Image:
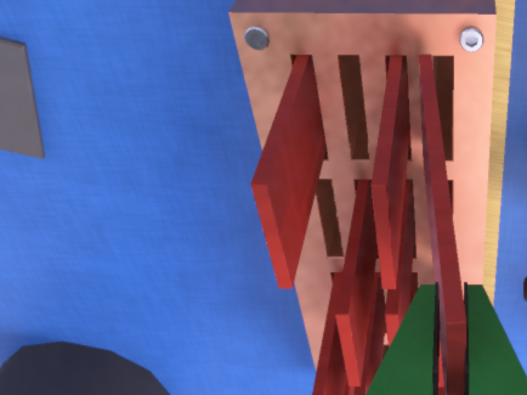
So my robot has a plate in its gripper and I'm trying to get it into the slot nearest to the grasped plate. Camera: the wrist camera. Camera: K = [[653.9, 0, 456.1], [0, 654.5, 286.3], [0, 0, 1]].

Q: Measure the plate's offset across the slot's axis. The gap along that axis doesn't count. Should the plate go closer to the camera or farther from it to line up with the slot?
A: Farther
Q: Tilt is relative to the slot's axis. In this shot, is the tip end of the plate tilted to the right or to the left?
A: It's tilted to the left.
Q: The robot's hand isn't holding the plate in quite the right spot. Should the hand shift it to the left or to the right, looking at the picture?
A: It should shift it to the right.
